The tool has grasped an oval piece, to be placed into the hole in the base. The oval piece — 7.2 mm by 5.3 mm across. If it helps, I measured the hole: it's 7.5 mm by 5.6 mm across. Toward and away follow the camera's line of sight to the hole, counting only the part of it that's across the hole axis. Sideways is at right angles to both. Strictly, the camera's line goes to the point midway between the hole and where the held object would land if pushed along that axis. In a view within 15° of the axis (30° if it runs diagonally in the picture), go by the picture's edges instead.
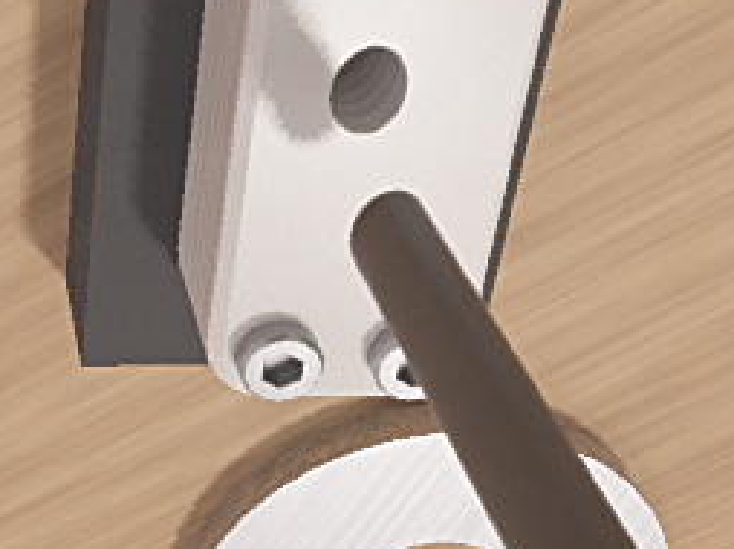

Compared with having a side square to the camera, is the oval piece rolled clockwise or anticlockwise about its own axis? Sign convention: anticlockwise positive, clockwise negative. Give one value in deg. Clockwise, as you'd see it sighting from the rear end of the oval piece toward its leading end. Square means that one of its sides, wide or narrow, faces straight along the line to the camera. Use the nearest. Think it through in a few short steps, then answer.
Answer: Across its leading end, its midline runs from (349, 233) to (424, 231)
Square to the camera, that would run from (352, 249) to (422, 215)
So it's rolled about 32° clockwise
Answer: -32
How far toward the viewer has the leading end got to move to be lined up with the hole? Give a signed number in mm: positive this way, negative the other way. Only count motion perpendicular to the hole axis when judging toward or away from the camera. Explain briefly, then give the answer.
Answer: Leading end at (387, 232), hole at (369, 90)
Gap along the axis ≈ 9.2 mm
Pushed straight in, it lands at (347, 157)
Its miss has a component of 49.5 px away from the viewer
Scale that way ≈ 11.33 px/mm
Offset = 49.5 / 11.33 = 4.4 mm
Answer: 4.4
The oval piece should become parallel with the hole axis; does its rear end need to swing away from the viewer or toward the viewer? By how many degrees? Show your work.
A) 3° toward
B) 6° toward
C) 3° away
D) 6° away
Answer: If it were straight, the oval piece would be seen about 41° from end-on
It's seen about 44° from end-on
Its rear end leans 44 - 41 = 3° away from the viewer, so its leading end points toward the viewer
Answer: A
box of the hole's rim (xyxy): [330, 45, 408, 134]
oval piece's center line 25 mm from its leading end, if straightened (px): (544, 525)
